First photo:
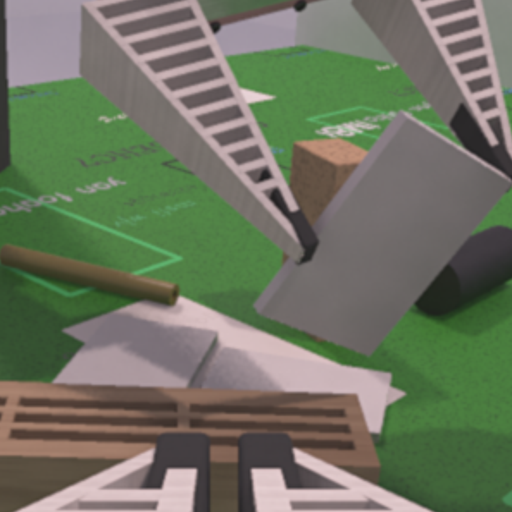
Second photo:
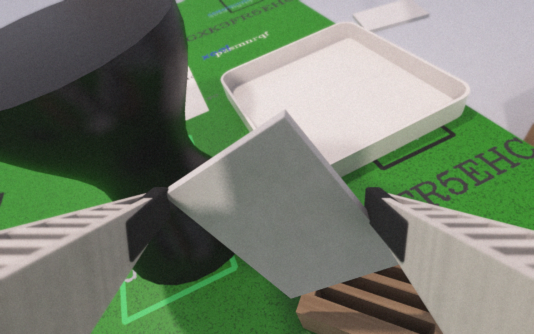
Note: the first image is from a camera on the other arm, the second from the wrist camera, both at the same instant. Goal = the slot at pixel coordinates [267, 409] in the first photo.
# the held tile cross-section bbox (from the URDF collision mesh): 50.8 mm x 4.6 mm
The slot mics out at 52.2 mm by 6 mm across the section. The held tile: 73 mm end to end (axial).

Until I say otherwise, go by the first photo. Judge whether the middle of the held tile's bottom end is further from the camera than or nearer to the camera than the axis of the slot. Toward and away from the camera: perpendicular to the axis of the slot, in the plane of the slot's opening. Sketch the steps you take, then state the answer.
The first photo: lower end at (313, 332), slot at (267, 409)
The second photo: lower end at (342, 277), slot at (371, 308)
Let g be the gap along the axis, d the offset away from the first photo's camera, and s the offset to the right in the first photo
s ≈ 12.3 mm
In the first photo it looks 26.4 mm out along the axis: 0.87 g + 0.5 d - 0.01 s = 26.4
In the second photo it looks 8.3 mm out along the axis: 0.28 g - 0.94 d + 0.19 s = 8.3
Solving: g = 29.1 mm, d = 2.3 mm
So: Further
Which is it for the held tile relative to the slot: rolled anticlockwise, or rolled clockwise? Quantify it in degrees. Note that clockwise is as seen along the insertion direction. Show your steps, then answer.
Across its lower end, its midline runs from (255, 309) to (366, 352)
Matched to the slot, that would run from (248, 293) to (375, 369)
So it's rolled about 23° anticlockwise
So: 23 degrees anticlockwise
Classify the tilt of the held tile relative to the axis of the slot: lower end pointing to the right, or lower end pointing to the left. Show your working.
Lower end at (313, 332)
50 mm back along its center line: (411, 209)
If it were straight, that would be at (330, 182)
The difference has a component of 84.0 px to the right
At about 3.35 px/mm, that's 84.0 / 3.35 = 25.1 mm
Its rear end leans asin(25.1 / 50) = 30° that way, so its lower end points to the left
So: Left
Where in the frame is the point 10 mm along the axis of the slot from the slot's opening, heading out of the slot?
(270, 383)
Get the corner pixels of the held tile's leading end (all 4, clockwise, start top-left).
(252, 305), (363, 348), (369, 356), (258, 314)
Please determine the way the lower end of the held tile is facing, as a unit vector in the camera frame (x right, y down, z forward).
[-0.56, 0.74, 0.39]
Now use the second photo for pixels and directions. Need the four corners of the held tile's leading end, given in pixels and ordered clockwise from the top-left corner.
(291, 289), (401, 252), (404, 263), (291, 298)
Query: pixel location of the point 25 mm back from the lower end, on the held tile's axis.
(306, 243)
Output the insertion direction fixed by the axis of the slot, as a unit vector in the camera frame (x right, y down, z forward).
[0.21, 0.64, 0.74]
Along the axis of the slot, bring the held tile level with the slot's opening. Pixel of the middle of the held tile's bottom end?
(343, 300)
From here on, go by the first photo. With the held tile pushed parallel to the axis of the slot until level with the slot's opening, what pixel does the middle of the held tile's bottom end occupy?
(304, 410)
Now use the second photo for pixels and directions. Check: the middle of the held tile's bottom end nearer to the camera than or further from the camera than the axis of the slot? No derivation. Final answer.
Further
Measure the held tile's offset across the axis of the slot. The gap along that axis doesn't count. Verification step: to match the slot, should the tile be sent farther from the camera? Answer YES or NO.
NO
